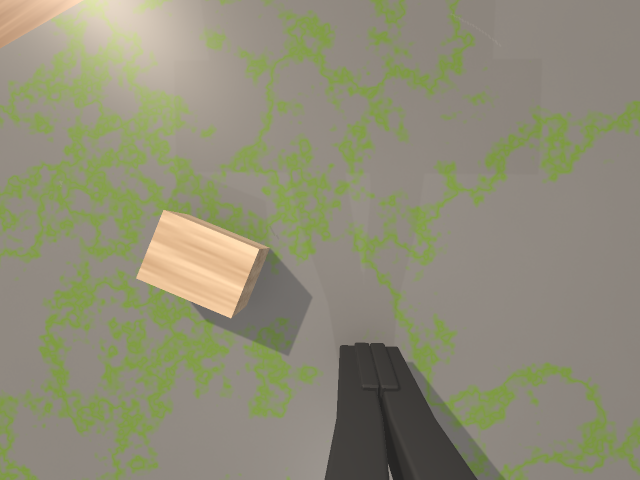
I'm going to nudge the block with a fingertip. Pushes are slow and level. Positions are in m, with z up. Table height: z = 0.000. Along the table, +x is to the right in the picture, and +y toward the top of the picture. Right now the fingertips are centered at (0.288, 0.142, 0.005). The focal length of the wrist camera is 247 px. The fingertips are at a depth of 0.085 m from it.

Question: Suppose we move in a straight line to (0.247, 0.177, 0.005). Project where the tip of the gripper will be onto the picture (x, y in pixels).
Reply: (251, 260)

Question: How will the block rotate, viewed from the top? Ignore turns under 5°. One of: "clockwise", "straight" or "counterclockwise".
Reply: counterclockwise
